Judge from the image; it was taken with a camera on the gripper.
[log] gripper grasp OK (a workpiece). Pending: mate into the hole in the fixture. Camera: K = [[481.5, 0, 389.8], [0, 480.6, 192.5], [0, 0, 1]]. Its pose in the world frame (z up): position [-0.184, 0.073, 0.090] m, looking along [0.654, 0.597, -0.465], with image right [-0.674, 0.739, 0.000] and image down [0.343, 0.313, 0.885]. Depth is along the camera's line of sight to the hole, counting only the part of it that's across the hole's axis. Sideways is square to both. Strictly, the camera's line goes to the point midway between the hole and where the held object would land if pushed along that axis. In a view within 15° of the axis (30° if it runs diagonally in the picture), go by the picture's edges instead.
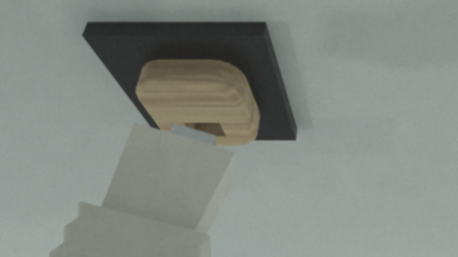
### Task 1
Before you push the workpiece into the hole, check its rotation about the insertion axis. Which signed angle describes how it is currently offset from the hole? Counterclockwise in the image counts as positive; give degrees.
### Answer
-17.0°

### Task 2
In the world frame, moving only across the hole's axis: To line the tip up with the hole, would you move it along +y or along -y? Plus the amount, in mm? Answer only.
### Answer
8 mm +y

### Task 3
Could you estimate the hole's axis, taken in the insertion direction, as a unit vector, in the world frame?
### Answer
[0.00, 0.00, -1.00]

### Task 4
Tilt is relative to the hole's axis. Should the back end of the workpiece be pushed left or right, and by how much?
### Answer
Right, 9.5°

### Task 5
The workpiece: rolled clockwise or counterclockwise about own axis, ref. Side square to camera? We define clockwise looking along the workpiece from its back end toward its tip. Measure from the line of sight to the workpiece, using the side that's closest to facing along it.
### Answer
Counterclockwise

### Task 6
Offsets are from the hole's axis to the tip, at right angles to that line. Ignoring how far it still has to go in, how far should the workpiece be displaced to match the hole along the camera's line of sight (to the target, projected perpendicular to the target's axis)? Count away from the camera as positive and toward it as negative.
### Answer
+20 mm

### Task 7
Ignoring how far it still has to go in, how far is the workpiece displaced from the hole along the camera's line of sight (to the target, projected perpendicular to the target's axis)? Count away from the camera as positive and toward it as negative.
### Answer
-20 mm

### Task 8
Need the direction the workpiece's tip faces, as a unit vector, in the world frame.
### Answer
[-0.04, 0.16, -0.99]

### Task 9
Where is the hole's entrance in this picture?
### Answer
(205, 130)

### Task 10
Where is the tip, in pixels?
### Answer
(195, 136)

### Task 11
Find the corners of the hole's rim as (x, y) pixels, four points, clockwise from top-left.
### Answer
(183, 123), (219, 123), (226, 136), (192, 136)

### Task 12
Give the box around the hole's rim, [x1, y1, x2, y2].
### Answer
[183, 123, 226, 136]

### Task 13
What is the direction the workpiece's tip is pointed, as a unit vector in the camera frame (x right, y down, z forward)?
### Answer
[0.14, -0.84, 0.53]

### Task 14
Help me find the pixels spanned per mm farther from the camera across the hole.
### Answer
1.9

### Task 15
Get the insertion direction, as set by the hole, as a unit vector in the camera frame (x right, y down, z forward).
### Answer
[0.00, -0.89, 0.46]

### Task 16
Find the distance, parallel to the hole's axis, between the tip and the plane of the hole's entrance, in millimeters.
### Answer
15 mm

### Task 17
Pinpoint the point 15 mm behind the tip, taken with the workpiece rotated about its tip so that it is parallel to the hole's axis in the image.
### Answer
(182, 195)

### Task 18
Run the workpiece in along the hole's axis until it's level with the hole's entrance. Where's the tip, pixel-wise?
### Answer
(207, 85)
